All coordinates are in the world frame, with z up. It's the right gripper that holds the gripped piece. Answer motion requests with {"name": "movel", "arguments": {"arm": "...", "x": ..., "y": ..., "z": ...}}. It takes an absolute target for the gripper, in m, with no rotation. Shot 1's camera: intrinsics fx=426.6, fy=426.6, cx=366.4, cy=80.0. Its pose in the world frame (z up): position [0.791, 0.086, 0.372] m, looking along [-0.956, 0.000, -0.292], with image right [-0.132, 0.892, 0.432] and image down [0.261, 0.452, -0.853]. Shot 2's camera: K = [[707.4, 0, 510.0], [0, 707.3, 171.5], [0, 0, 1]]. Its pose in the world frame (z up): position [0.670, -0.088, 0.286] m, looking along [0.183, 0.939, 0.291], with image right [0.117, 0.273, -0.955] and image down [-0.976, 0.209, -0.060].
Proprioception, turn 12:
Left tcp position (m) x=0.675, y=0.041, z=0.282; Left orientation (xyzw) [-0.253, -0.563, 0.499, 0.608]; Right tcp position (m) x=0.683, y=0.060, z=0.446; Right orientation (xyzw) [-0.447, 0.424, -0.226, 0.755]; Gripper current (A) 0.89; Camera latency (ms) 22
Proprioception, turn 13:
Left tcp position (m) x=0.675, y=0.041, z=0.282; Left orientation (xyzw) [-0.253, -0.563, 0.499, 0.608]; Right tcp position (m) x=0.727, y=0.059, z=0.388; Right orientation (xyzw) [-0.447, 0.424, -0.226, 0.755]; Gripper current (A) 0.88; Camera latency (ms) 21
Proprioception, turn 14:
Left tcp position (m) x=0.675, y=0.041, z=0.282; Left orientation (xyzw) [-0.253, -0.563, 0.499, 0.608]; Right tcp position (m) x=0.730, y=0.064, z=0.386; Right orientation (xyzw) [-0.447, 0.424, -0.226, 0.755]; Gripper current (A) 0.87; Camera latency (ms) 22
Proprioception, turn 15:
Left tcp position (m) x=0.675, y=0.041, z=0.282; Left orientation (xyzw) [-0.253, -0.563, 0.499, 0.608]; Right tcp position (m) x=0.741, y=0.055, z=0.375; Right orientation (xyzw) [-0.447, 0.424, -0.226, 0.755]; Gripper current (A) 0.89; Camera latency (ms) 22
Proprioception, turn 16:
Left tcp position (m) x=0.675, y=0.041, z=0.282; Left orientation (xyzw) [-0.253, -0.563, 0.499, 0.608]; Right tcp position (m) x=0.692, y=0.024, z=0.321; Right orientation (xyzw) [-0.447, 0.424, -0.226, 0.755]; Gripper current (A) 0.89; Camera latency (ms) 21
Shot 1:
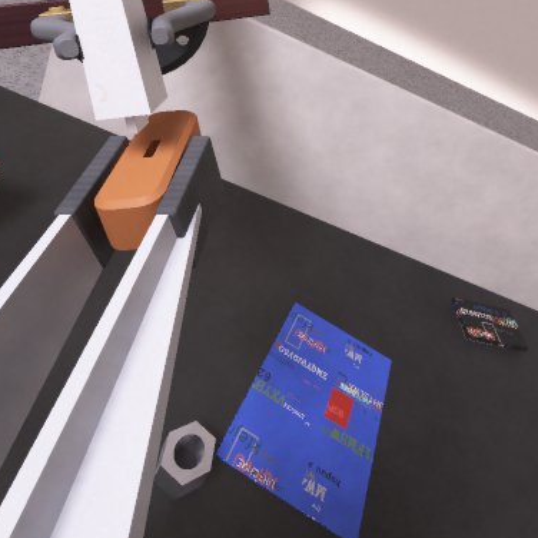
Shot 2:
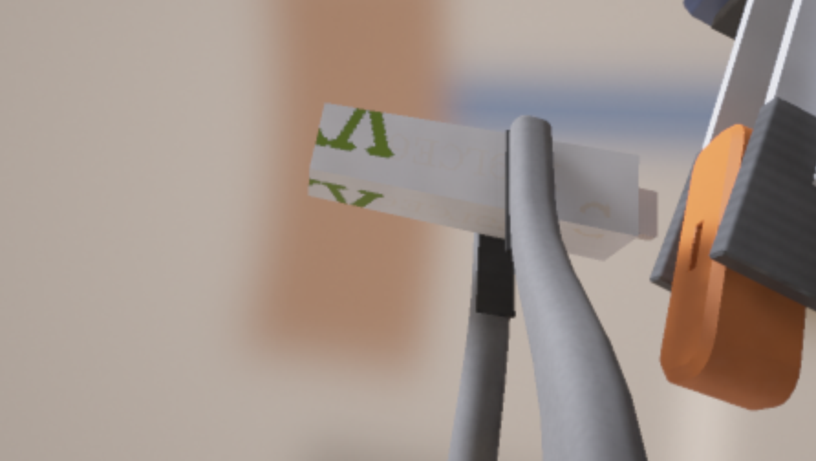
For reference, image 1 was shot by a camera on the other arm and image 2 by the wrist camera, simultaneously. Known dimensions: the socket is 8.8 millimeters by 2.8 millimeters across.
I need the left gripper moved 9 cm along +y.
{"name": "movel", "arguments": {"arm": "left", "x": 0.675, "y": 0.131, "z": 0.282}}
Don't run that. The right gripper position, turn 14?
x=0.730, y=0.064, z=0.386
